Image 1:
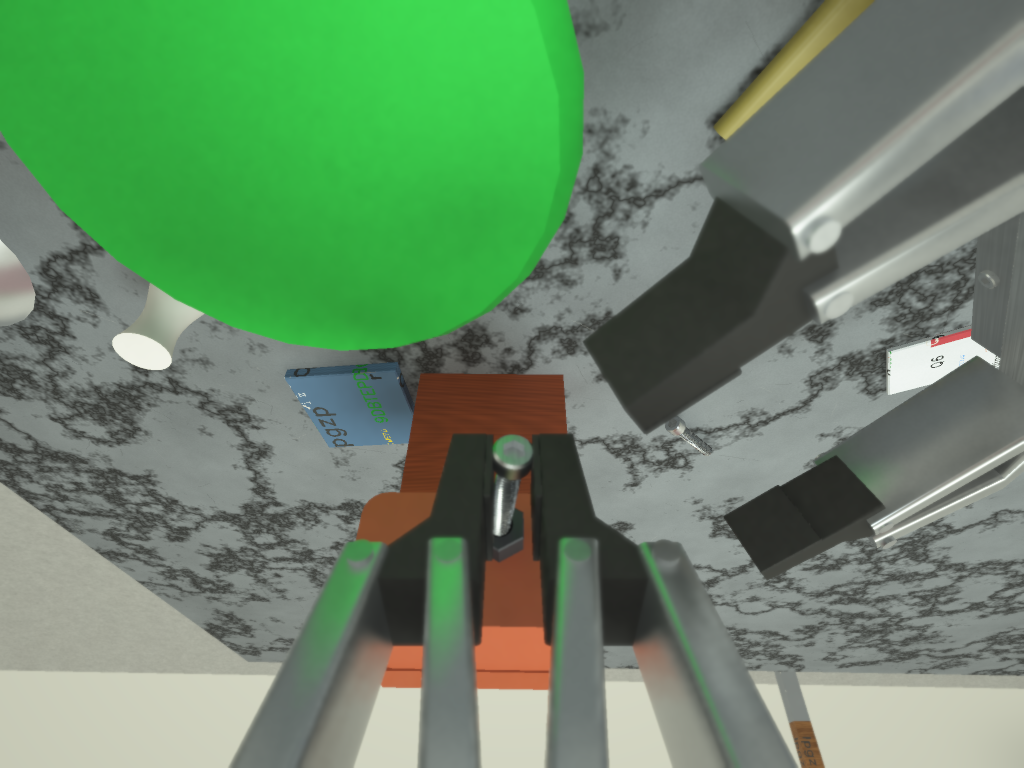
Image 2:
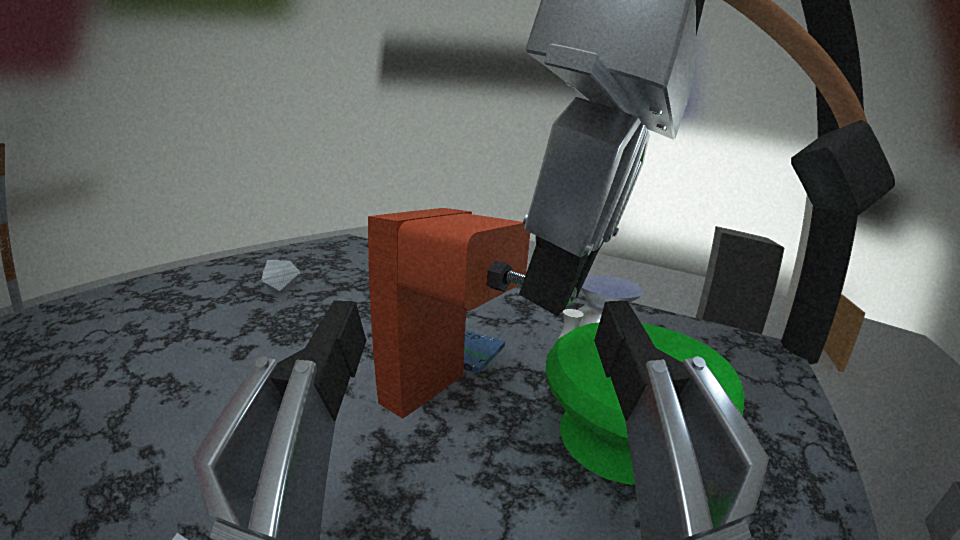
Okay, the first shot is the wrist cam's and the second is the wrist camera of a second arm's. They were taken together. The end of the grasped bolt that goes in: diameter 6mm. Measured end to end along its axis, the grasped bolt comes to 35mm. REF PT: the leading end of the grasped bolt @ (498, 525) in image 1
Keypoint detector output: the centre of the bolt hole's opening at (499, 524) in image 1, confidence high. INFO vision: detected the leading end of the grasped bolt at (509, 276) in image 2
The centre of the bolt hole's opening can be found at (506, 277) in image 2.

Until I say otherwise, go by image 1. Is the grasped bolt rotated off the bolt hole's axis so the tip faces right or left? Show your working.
Tip at (498, 525)
30 mm back along its center line: (511, 462)
If it were straight, that would be at (496, 464)
The difference has a component of 15.4 px right
At about 4.43 px/mm, that's 15.4 / 4.43 = 3.5 mm
Its rear end leans asin(3.5 / 30) = 7° that way, so its tip points left
Answer: left

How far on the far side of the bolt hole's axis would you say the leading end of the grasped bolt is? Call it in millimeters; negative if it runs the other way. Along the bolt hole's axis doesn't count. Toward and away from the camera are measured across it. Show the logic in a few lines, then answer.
Image 1: tip at (498, 525), bolt hole at (499, 524)
Image 2: tip at (509, 276), bolt hole at (506, 277)
Let g be the gap along the axis, d the offset away from image 1's camera, and s the offset to the right in image 1
s ≈ -0.2 mm
In image 1 it looks -0.4 mm out along the axis: 0.44 g + 0.9 d = -0.4
In image 2 it looks 1.4 mm out along the axis: 0.9 g + 0.17 d - 0.4 s = 1.4
Solving: g = 1.7 mm, d = -1.3 mm
Answer: -1.3

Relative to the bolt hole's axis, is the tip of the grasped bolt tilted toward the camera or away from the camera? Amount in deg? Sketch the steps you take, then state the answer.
Tip at (498, 525)
30 mm back along its center line: (511, 462)
If it were straight, that would be at (496, 464)
The difference has a component of 1.7 px away from the camera
At about 3.77 px/mm, that's 1.7 / 3.77 = 0.5 mm
Its rear end leans asin(0.5 / 30) = 1° that way, so its tip points toward the camera
Answer: toward, 1°

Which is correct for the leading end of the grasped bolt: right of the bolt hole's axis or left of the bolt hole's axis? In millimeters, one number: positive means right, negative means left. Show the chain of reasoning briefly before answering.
Tip at (498, 525), bolt hole at (499, 524)
Gap along the axis ≈ 1.7 mm
Pushed straight in, it lands at (498, 528)
Its miss has a component of 0.8 px left
Scale that way ≈ 3.69 px/mm
Offset = 0.8 / 3.69 = 0.2 mm
Answer: -0.2
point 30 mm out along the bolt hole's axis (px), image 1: (497, 464)
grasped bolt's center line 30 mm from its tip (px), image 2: (562, 292)
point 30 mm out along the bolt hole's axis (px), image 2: (562, 291)
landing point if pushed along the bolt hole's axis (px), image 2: (506, 275)
